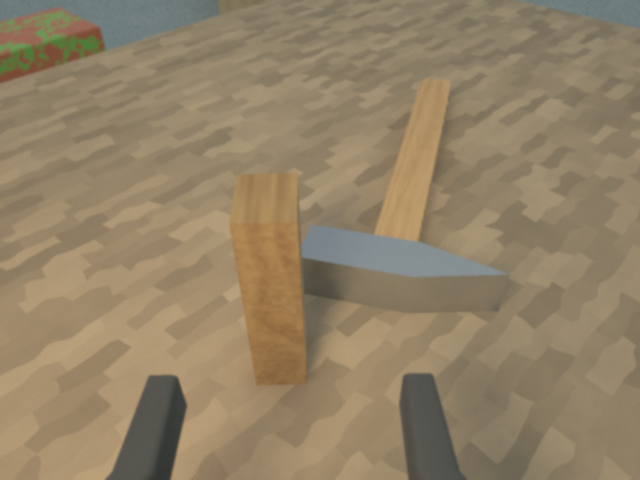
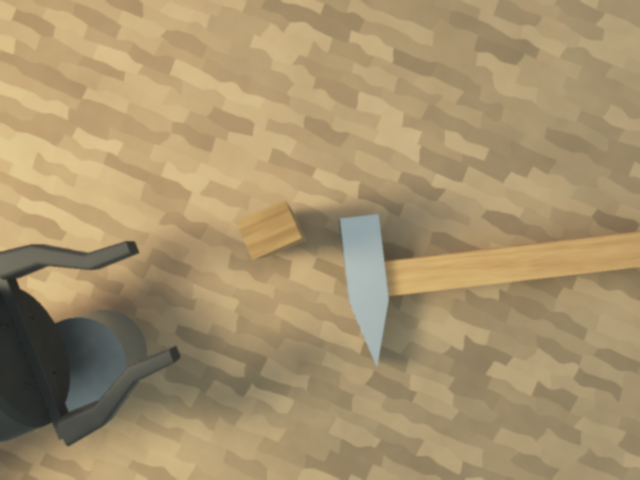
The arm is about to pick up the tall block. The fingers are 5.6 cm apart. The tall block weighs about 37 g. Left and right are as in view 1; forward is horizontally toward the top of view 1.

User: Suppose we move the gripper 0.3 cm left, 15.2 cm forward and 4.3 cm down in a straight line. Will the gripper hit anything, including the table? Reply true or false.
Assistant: true
